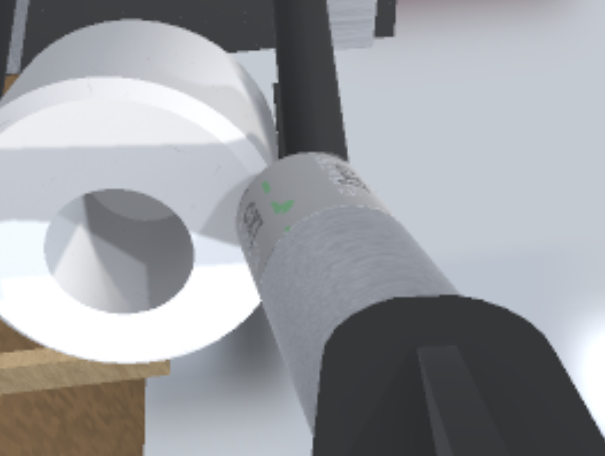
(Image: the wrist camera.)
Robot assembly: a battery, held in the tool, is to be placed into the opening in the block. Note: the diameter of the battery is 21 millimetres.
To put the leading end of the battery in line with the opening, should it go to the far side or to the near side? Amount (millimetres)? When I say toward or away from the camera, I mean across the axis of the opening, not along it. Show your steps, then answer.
Tip at [304, 217], opening at [120, 254]
Gap along the axis ≈ 5.4 mm
Pushed straight in, it lands at [302, 200]
Its miss has a component of 67.5 px to the near side
Scale that way ≈ 5.53 px/mm
Offset = 67.5 / 5.53 = 12.2 mm
Final answer: far side, 12.2 mm
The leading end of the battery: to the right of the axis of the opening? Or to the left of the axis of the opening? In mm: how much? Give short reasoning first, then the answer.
Tip at [304, 217], opening at [120, 254]
Gap along the axis ≈ 5.4 mm
Pushed straight in, it lands at [302, 200]
Its miss has a component of 177.3 px right
Scale that way ≈ 6.44 px/mm
Offset = 177.3 / 6.44 = 27.5 mm
Final answer: right, 27.5 mm
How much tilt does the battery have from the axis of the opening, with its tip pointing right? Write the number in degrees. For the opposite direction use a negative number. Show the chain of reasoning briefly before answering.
Tip at [304, 217]
20 mm back along its center line: [343, 282]
If it were straight, that would be at [314, 294]
The difference has a component of 26.4 px right
At about 7.77 px/mm, that's 26.4 / 7.77 = 3.4 mm
Its rear end leans asin(3.4 / 20) = 10° that way, so its tip points left
Final answer: -10
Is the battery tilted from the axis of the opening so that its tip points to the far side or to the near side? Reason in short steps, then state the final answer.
Tip at [304, 217]
20 mm back along its center line: [343, 282]
If it were straight, that would be at [314, 294]
The difference has a component of 12.5 px to the near side
At about 6.63 px/mm, that's 12.5 / 6.63 = 1.9 mm
Its rear end leans asin(1.9 / 20) = 5° that way, so its tip points to the far side
Final answer: far side
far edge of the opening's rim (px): [118, 313]
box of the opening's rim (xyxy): [44, 188, 194, 314]
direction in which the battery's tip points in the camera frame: [-0.27, -0.37, 0.89]
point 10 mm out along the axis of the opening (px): [110, 290]
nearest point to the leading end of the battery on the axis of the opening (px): [114, 273]
